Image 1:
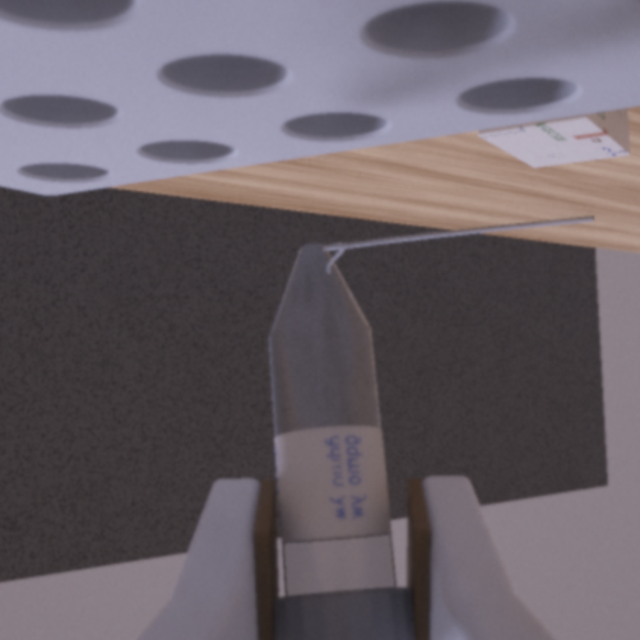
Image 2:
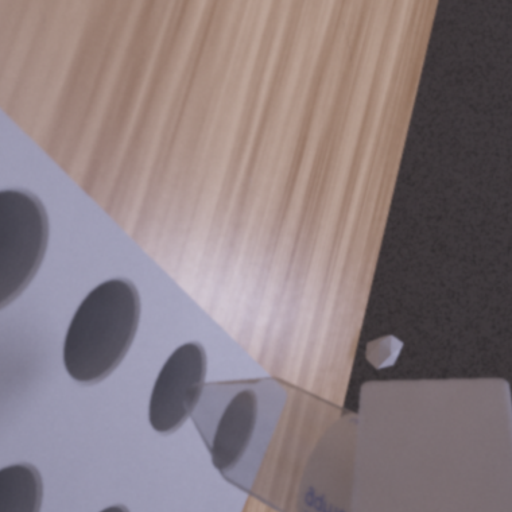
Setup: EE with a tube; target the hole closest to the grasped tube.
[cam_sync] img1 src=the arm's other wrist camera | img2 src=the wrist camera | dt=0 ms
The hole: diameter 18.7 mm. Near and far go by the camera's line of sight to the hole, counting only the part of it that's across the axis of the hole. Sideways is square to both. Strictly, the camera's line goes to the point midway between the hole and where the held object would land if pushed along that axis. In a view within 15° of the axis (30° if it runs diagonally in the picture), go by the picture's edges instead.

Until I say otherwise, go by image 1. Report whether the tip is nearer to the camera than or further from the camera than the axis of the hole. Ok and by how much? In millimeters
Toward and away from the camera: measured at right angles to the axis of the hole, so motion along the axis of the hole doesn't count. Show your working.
Image 1: tip at (312, 247), hole at (335, 127)
Image 2: tip at (193, 395), hole at (104, 330)
Let g be the gap along the axis, d the offset away from image 1's camera, and s the offset to the right in image 1
s ≈ -4.4 mm
In image 1 it looks 20.5 mm out along the axis: 0.96 g + 0.26 d = 20.5
In image 2 it looks 5.8 mm across the axis (down is positive): -0.76 d - 0.65 s = 5.8
Solving: g = 22.4 mm, d = -3.9 mm
Answer: nearer, 3.9 mm
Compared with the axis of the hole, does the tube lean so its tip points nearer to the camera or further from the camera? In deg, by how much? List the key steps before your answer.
If it were straight, the tube would be seen about 82° from end-on
It's seen about 71° from end-on
Its rear end leans 82 - 71 = 11° nearer to the camera, so its tip points further from the camera
Answer: further, 11 degrees
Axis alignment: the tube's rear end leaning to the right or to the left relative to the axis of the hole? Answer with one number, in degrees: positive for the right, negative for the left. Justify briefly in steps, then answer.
Tip at (312, 247)
50 mm back along its center line: (337, 549)
If it were straight, that would be at (317, 544)
The difference has a component of 20.6 px to the right
At about 6.2 px/mm, that's 20.6 / 6.2 = 3.3 mm
Its rear end leans asin(3.3 / 50) = 4° that way, so its tip points to the left
Answer: 4
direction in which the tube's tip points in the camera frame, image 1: [-0.08, -0.94, 0.32]
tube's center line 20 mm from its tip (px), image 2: (276, 440)
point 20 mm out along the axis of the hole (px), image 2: (192, 357)
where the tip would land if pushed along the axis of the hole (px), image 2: (93, 362)
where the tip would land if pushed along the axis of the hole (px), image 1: (311, 122)
